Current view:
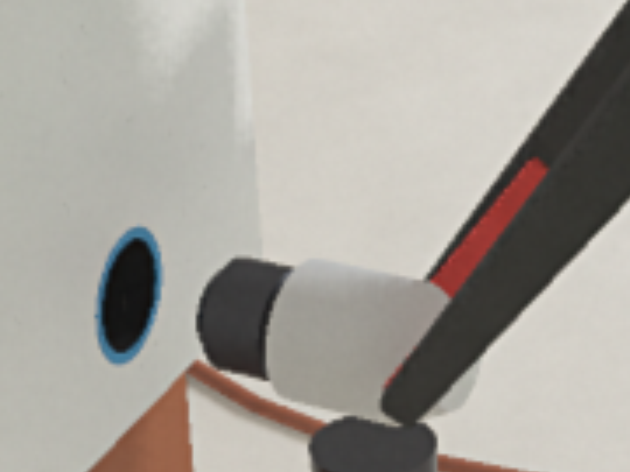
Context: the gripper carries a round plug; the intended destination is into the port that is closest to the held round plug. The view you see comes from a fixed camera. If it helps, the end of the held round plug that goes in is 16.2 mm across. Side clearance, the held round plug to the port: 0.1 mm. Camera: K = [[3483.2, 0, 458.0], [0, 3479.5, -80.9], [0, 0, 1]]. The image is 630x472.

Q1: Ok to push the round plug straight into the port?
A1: Not yet. Swing the round plug's rear end 3° toward the top of the picture and 5° to the far side, pivoting on its leading end. Then guide it straight in.

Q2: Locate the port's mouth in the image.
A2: (129, 295)

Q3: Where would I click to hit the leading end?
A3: (218, 309)

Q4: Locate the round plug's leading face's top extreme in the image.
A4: (226, 270)

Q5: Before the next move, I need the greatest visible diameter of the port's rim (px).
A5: 117 px

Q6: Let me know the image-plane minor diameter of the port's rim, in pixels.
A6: 52 px

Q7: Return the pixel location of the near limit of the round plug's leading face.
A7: (197, 306)

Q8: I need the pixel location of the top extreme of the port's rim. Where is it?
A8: (139, 238)

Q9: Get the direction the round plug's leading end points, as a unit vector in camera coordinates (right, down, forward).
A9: [-0.88, -0.14, 0.46]

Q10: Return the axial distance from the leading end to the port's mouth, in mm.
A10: 14.0 mm

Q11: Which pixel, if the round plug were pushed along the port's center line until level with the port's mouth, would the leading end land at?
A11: (129, 294)

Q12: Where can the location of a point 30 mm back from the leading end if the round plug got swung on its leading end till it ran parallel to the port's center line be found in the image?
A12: (414, 343)
